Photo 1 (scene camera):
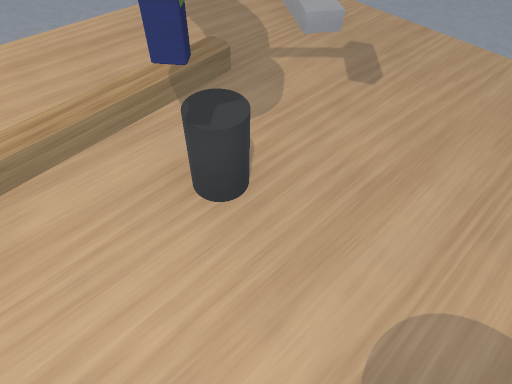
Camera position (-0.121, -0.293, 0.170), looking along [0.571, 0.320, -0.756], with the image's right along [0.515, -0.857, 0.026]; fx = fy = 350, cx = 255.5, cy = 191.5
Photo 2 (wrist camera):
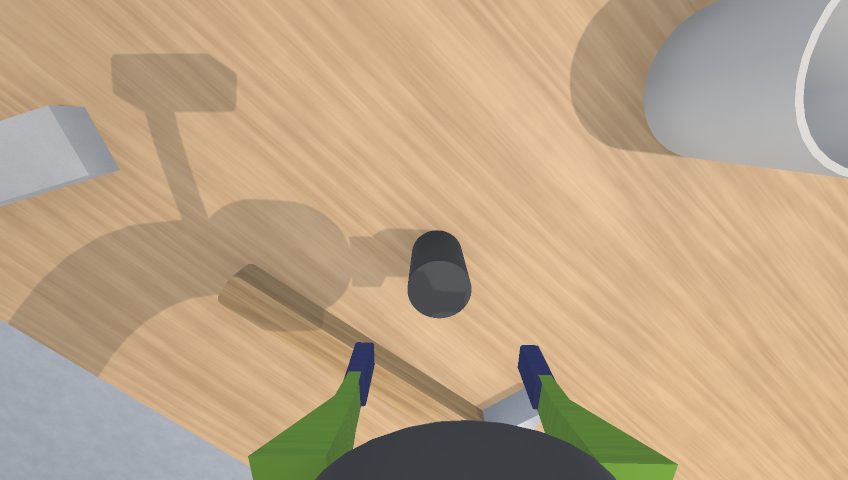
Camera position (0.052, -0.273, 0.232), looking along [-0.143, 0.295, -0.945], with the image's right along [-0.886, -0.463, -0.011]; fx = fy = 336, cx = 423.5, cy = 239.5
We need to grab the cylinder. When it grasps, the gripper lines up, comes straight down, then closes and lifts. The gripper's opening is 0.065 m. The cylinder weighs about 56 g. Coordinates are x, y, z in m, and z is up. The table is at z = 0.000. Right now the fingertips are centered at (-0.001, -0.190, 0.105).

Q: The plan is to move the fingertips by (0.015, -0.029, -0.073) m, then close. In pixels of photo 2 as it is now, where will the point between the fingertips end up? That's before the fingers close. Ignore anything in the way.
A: (441, 235)

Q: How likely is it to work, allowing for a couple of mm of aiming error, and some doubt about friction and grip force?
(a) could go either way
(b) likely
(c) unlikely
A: c

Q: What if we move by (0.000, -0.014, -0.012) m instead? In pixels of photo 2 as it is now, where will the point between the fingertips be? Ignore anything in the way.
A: (459, 318)

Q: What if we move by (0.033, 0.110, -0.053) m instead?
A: (321, 403)

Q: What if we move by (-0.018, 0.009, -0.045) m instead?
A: (460, 328)
